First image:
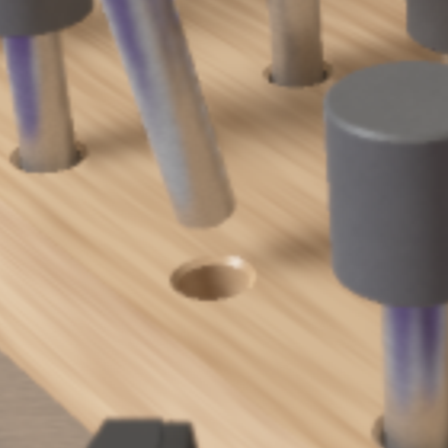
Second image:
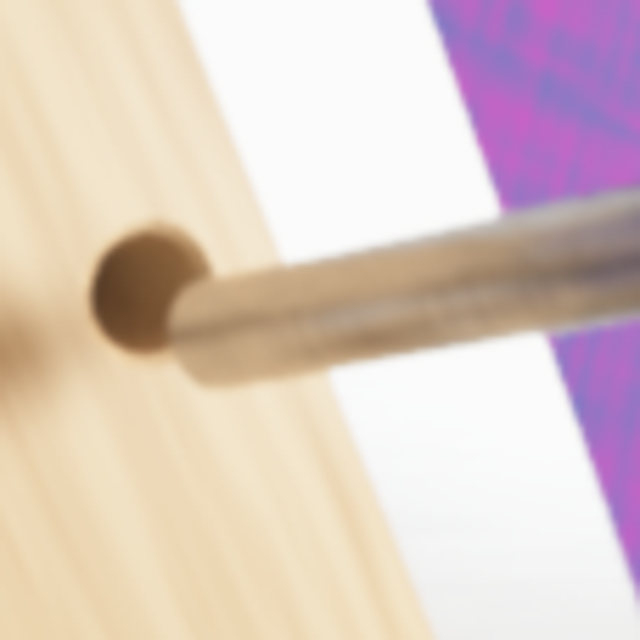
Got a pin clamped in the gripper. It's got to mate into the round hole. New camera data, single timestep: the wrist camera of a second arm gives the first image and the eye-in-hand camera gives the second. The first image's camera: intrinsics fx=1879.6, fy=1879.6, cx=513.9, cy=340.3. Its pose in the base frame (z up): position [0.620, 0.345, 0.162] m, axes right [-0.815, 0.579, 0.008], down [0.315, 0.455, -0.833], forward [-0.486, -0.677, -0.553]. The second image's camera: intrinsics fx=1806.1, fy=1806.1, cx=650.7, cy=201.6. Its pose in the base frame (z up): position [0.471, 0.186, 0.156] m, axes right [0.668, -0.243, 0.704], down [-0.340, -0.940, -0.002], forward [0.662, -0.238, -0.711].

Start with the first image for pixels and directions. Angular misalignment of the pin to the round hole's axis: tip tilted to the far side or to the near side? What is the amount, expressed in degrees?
Far side, 11.0°
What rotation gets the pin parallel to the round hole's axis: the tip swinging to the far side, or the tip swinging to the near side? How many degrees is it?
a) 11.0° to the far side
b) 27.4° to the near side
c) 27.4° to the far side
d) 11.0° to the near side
d
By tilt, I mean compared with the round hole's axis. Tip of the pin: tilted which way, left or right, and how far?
9.6° to the right
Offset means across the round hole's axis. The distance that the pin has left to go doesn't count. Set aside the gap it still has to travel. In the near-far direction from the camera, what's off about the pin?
It's too far from the camera.
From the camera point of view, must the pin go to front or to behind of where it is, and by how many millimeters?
To front, 2.8 mm
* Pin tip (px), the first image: (207, 213)
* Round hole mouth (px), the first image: (213, 277)
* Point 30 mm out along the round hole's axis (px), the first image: (192, 61)
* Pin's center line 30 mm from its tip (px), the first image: (144, 21)
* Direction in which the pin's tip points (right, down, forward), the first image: [0.12, 0.69, 0.72]
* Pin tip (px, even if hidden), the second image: (204, 337)
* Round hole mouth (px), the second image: (151, 293)
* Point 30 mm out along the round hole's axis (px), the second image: (397, 310)
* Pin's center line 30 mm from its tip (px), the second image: (534, 271)
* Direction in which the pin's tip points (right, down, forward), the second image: [-0.81, 0.17, 0.56]
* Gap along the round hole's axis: 7.8 mm
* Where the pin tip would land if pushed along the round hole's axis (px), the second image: (148, 331)
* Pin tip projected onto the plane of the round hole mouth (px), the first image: (212, 266)
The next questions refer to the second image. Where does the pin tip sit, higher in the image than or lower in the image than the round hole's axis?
Lower
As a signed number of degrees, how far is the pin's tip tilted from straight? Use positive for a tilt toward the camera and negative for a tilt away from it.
+9.5°
